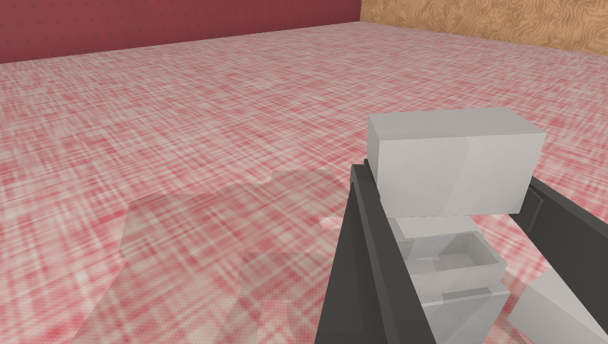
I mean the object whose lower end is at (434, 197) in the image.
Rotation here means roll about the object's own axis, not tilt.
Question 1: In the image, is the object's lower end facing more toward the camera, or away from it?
Away

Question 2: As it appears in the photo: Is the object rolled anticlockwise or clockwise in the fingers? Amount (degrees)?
0°
